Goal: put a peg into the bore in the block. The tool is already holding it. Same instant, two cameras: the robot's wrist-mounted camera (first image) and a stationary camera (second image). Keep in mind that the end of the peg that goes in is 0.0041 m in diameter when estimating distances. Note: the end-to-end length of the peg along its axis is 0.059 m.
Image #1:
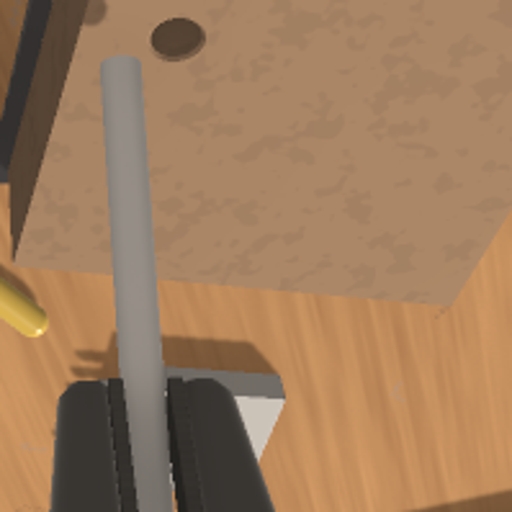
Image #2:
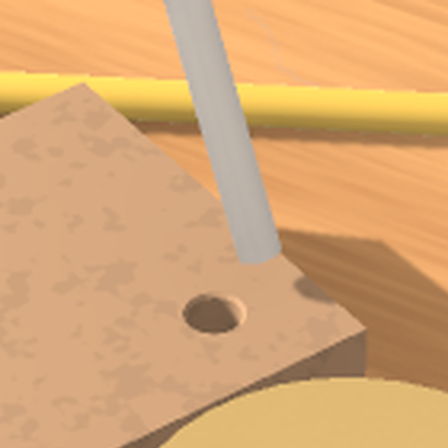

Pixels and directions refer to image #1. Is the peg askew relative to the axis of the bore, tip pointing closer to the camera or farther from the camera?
Closer
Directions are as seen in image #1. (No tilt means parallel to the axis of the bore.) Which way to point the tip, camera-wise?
Away from the camera.
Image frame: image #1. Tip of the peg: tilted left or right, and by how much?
Right by 3°
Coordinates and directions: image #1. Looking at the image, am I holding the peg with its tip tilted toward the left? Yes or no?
No
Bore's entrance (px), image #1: (176,39)
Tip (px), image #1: (120,64)
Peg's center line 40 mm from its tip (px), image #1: (147,457)
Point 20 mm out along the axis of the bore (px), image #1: (198,184)
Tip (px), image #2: (260,253)
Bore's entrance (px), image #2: (214,313)
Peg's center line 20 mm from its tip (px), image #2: (203,58)
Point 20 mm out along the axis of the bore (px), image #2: (212,139)
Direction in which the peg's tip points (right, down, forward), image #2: [0.32, 0.80, 0.51]
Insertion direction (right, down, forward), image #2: [0.09, 0.66, 0.75]
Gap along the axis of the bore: 3.5 mm
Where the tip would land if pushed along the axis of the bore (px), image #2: (260,282)
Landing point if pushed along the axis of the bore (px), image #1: (117,41)
